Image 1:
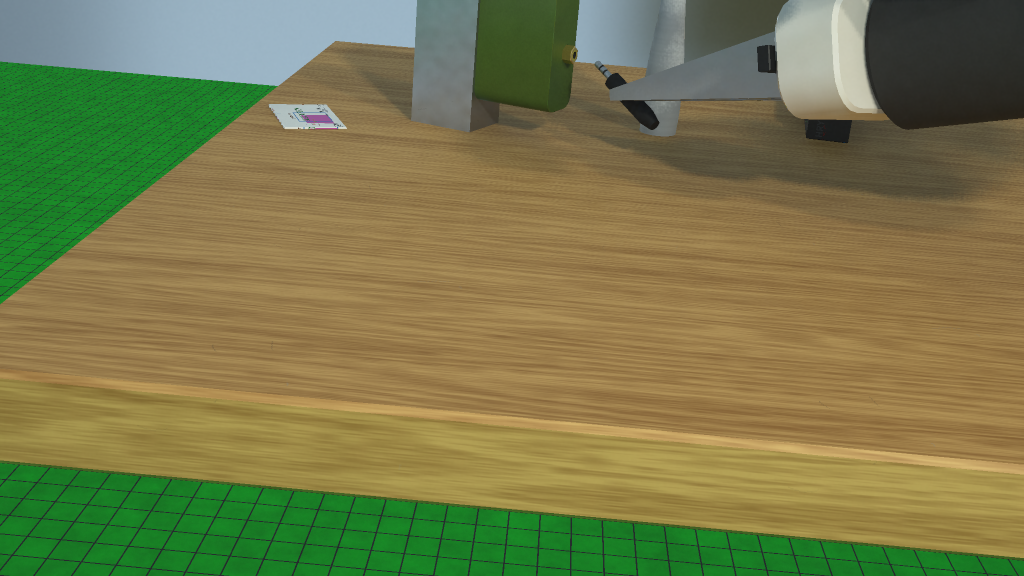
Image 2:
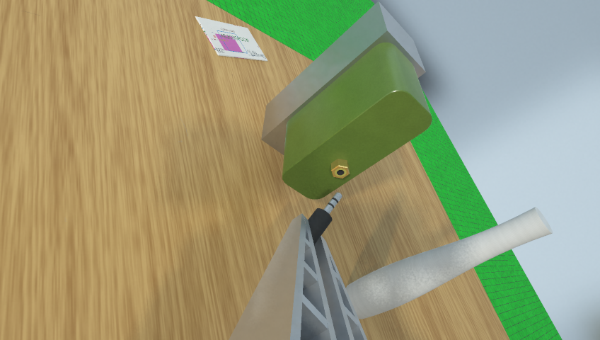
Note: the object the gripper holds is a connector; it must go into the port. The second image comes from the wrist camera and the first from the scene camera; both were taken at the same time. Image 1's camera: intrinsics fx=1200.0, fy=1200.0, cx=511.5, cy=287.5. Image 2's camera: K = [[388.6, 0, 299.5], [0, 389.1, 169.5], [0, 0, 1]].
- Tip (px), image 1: [596, 62]
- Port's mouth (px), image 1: [574, 55]
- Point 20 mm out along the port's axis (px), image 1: [609, 60]
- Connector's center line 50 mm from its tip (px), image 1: [653, 125]
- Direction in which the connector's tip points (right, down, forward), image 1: [-0.55, -0.71, 0.44]
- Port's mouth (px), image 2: [340, 172]
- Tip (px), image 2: [339, 194]
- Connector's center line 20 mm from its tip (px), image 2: [316, 224]
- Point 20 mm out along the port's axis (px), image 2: [342, 203]
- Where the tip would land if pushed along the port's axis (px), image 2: [338, 175]
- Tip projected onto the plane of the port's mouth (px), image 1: [574, 59]
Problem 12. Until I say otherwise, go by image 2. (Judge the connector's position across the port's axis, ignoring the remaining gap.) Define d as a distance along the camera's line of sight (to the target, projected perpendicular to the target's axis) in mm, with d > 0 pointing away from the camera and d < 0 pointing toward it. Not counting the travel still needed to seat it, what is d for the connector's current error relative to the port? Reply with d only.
2.0
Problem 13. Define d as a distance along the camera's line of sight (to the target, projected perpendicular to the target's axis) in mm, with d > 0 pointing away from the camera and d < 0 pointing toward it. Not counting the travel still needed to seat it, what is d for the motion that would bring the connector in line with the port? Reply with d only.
-2.0
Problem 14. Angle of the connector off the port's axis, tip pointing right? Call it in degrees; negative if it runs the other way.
+34
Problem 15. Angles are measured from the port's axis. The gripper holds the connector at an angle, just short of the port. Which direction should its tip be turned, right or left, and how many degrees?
Left, 34 degrees
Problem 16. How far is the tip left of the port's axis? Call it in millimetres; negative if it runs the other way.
+1.1
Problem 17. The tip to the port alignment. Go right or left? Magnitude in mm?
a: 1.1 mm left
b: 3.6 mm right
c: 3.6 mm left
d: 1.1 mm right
d
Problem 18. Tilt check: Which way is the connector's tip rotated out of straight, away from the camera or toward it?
The tip is rotated 5° toward the camera.
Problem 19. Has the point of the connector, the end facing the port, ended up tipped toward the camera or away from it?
Toward the camera
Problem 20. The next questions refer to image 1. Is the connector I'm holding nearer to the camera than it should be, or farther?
It's farther than it should be.
